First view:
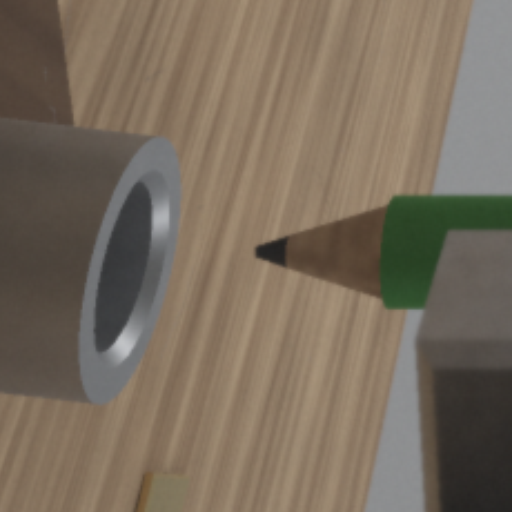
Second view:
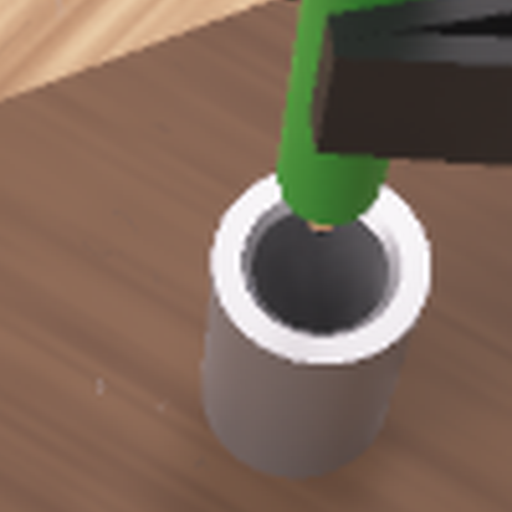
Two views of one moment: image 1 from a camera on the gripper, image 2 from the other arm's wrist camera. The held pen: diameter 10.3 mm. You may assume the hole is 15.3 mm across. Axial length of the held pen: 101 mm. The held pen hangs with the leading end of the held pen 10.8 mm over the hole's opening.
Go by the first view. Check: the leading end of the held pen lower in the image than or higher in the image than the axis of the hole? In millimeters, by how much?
higher, 3 mm
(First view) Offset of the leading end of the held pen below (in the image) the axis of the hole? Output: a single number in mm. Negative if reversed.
-3
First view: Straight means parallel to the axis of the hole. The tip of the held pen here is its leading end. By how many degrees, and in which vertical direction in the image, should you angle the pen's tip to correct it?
6° up
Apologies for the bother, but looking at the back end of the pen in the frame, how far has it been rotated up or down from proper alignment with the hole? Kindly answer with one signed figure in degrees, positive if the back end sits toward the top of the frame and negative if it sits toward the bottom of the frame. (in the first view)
+6°
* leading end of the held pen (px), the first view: (256, 251)
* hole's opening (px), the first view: (133, 267)
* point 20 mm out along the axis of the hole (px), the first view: (346, 292)
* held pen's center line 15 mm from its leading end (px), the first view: (415, 251)
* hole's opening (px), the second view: (321, 263)
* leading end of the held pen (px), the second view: (318, 230)
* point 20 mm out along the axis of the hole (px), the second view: (343, 161)
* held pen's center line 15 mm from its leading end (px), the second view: (332, 164)
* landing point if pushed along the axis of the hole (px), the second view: (307, 281)
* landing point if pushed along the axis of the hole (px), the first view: (142, 238)
